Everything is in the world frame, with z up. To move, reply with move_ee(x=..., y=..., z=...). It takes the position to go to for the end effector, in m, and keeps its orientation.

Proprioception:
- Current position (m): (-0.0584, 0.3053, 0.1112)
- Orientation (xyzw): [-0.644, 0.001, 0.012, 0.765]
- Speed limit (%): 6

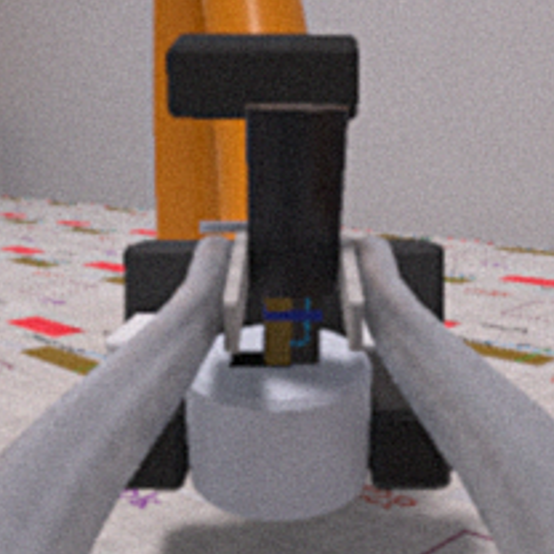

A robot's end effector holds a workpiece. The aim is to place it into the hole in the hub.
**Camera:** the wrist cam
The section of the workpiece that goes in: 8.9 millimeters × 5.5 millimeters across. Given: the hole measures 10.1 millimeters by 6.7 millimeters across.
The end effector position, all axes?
(-0.0584, 0.3053, 0.1112)
